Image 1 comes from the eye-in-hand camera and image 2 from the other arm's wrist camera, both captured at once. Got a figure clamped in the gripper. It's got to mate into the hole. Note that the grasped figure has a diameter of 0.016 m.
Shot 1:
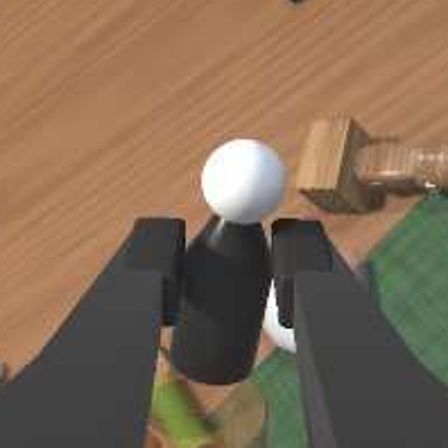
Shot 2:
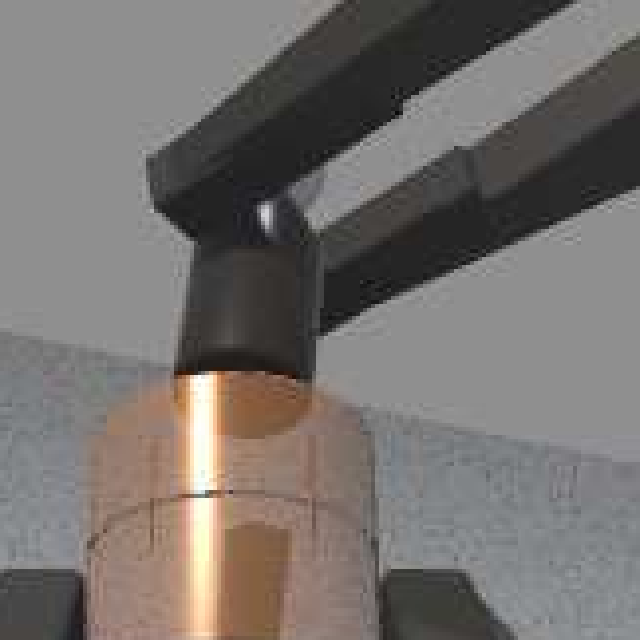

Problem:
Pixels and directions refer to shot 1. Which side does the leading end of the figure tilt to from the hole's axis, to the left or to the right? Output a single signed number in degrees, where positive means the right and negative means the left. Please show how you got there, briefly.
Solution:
Leading end at (211, 359)
30 mm back along its center line: (237, 219)
If it were straight, that would be at (207, 218)
The difference has a component of 29.9 px to the right
At about 5.81 px/mm, that's 29.9 / 5.81 = 5.1 mm
Its tail end leans asin(5.1 / 30) = 10° that way, so its leading end points to the left
=> -10

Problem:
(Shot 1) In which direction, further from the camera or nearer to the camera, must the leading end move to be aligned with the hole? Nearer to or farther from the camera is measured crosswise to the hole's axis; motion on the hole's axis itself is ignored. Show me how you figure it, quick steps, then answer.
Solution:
Shot 1: leading end at (211, 359), hole at (187, 407)
Shot 2: leading end at (241, 396), hole at (233, 445)
Let g be the gap along the axis, d the offset away from shot 1's camera, and s the offset to the right in shot 1
s ≈ 4.8 mm
In shot 1 it looks 8.4 mm out along the axis: 0.77 g + 0.64 d - 0.01 s = 8.4
In shot 2 it looks 5.5 mm out along the axis: 0.87 g - 0.27 d - 0.42 s = 5.5
Solving: g = 9.3 mm, d = 2.0 mm
=> nearer
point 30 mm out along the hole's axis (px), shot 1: (181, 271)
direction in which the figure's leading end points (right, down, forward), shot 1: [-0.15, 0.89, 0.42]
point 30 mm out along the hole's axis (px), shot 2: (233, 221)
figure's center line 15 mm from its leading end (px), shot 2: (253, 299)
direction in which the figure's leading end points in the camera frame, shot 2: [-0.10, 0.80, -0.59]
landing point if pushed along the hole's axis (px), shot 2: (241, 469)
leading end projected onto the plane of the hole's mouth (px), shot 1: (212, 400)

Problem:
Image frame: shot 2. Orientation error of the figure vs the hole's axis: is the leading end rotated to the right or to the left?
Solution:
left

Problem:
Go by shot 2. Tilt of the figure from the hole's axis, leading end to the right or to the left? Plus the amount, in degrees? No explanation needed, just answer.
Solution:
6° left

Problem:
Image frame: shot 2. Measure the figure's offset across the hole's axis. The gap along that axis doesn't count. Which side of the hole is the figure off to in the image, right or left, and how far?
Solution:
Right, 0.9 mm
